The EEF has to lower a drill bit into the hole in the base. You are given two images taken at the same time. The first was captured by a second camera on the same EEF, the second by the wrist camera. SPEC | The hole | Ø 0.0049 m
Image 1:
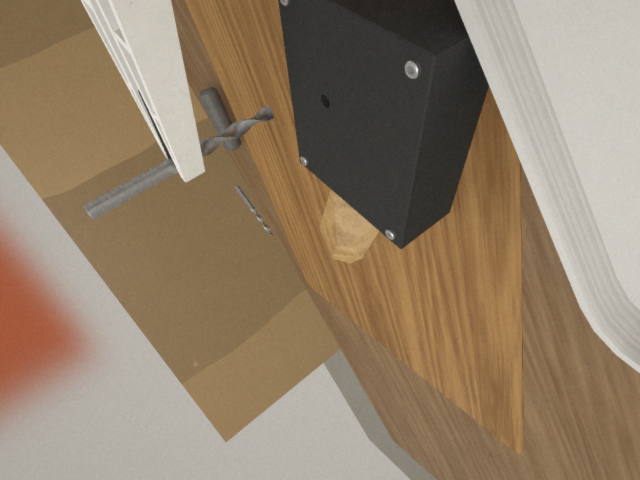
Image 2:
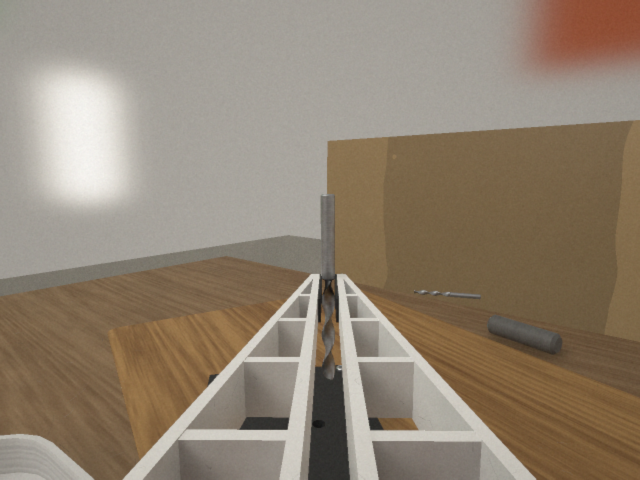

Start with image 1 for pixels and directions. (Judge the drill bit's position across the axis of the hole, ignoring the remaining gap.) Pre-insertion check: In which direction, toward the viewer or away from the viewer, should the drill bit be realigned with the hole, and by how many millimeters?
Away from the viewer, 1.3 mm
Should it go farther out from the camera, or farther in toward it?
Farther out from the camera, 1.3 mm.
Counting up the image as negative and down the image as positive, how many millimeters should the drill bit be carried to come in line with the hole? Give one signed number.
+5.4 mm
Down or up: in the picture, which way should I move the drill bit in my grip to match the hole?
down
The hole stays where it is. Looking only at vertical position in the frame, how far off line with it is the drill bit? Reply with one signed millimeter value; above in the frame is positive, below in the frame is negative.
+5.4 mm
